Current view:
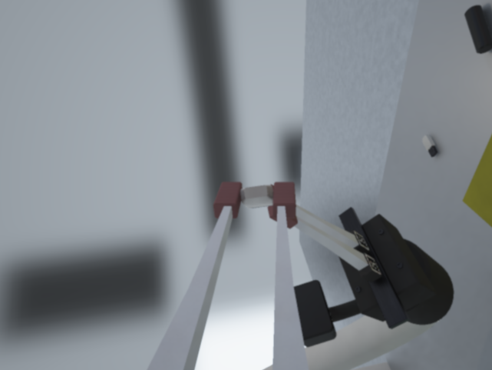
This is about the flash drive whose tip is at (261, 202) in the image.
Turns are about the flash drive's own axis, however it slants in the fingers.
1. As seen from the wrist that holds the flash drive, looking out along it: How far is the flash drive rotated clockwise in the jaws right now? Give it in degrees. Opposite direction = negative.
-8

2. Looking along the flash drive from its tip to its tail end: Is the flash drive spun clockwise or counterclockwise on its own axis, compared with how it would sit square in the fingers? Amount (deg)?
Clockwise, 8°

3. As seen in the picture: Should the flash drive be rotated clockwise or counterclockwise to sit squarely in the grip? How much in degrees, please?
Clockwise, 8°

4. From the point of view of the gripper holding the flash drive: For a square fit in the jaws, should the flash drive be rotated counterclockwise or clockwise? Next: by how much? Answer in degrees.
Clockwise, 8°
